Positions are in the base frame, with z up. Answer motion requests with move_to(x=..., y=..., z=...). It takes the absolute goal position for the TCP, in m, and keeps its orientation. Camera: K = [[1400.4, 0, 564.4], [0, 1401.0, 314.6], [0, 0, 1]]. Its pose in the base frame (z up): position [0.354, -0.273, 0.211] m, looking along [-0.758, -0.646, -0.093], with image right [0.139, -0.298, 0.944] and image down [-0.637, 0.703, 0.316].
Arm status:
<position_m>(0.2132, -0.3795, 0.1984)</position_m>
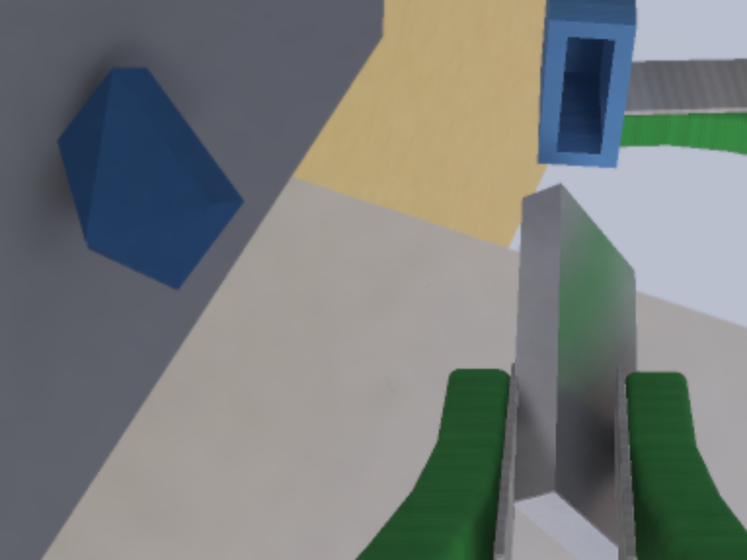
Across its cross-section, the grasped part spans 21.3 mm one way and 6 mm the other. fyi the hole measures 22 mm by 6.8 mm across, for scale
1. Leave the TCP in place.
move_to(x=0.2132, y=-0.3795, z=0.1984)
